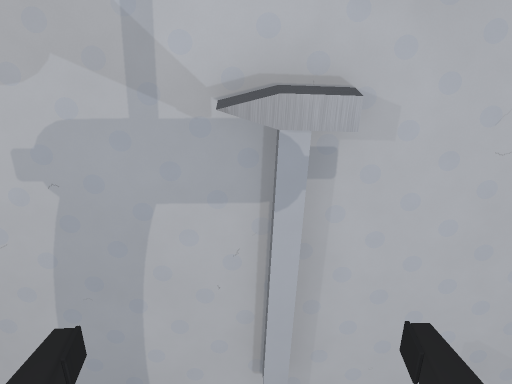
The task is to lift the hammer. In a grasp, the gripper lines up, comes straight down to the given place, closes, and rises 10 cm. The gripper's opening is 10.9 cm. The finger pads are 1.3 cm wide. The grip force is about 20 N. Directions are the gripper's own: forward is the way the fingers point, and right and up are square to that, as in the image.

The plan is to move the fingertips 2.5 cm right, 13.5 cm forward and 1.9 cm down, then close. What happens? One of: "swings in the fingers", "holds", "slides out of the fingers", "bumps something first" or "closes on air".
holds

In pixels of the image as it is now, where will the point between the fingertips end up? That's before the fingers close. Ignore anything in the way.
[285, 205]

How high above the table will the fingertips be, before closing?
0.9 cm
